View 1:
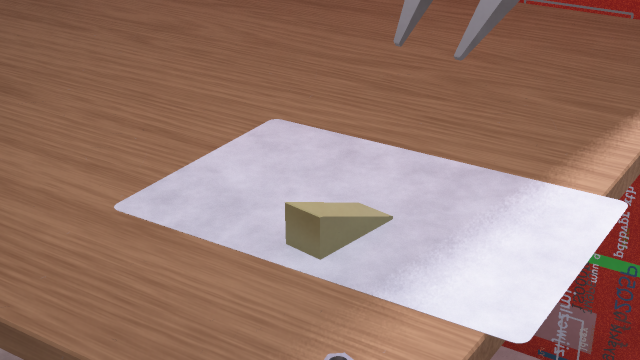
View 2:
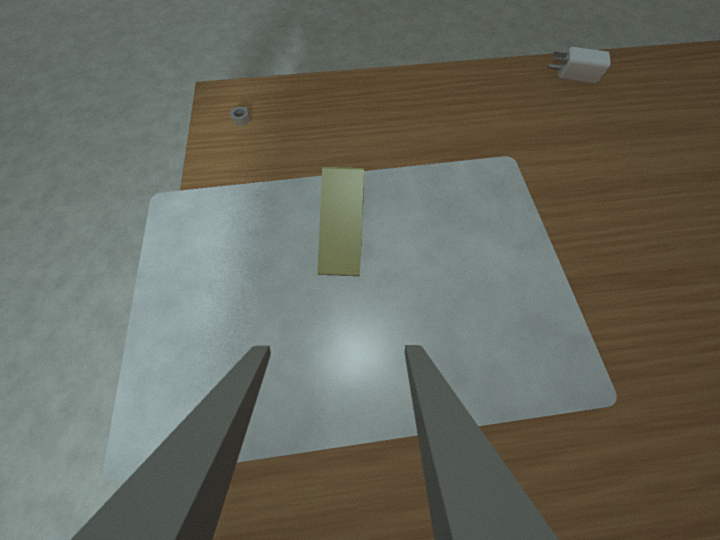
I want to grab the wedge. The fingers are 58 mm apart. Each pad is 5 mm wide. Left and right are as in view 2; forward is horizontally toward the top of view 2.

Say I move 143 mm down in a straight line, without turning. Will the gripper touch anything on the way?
Yes
